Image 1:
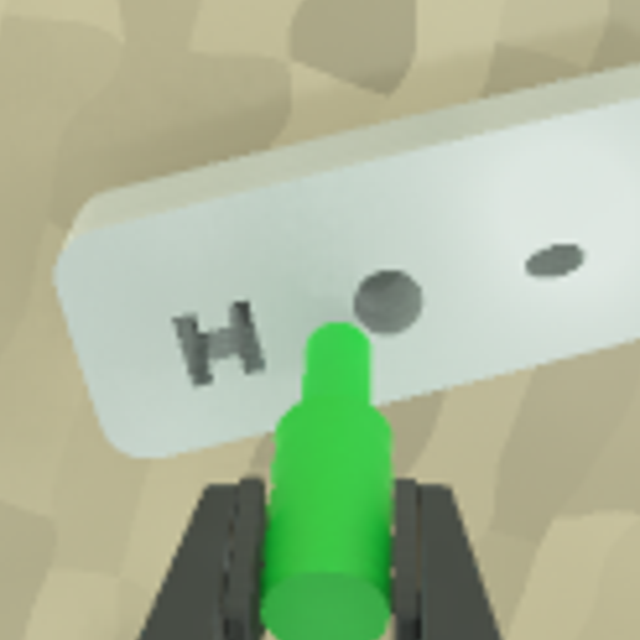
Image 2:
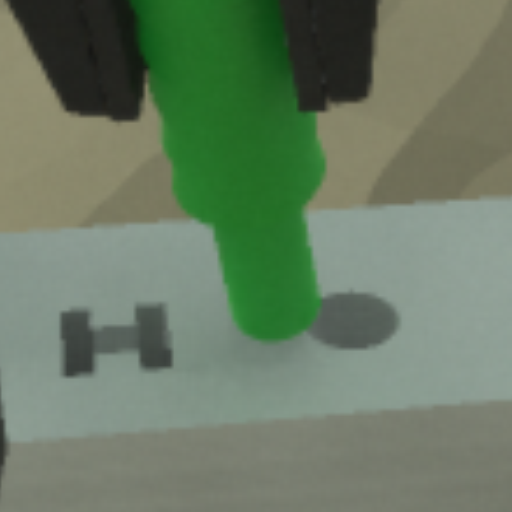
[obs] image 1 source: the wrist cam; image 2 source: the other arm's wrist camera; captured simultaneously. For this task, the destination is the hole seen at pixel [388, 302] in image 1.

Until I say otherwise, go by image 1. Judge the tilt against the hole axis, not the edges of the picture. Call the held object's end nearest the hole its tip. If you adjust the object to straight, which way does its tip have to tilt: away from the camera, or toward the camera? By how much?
Away from the camera, 12 degrees

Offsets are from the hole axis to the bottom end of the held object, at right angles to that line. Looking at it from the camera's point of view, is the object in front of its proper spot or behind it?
behind

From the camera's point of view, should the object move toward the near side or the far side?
Toward the near side.

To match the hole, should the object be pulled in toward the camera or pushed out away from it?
Pulled in

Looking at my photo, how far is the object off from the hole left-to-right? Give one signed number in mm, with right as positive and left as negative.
-6.9 mm

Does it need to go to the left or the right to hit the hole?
right

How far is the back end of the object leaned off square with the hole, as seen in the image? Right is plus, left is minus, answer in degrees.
-10°

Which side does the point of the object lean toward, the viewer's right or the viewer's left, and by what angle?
The viewer's right, 10°
